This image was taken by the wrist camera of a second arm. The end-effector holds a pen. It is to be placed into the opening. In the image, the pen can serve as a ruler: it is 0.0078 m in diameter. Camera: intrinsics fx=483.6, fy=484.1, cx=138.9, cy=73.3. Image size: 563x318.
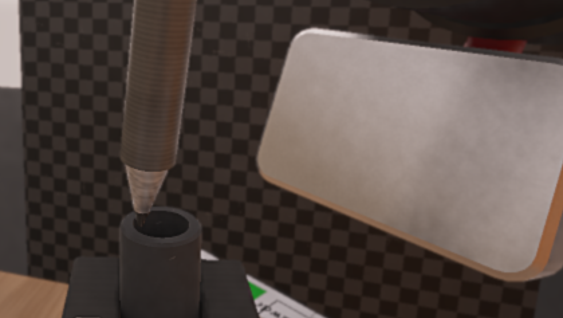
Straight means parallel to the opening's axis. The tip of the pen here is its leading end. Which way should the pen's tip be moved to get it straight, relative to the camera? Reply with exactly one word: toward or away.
toward

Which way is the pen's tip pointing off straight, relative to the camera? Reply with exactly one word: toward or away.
away

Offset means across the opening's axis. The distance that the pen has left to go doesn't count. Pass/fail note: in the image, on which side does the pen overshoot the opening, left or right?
Left

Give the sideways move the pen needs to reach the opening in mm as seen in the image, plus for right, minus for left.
+3.0 mm

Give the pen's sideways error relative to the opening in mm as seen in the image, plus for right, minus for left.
-3.0 mm

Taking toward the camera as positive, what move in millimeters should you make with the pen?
-1.1 mm

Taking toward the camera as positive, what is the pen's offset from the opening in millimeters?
1.1 mm

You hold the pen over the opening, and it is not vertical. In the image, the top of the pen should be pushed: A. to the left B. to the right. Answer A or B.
A

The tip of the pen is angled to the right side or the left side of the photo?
It is angled to the left side.

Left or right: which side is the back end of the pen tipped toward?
Right
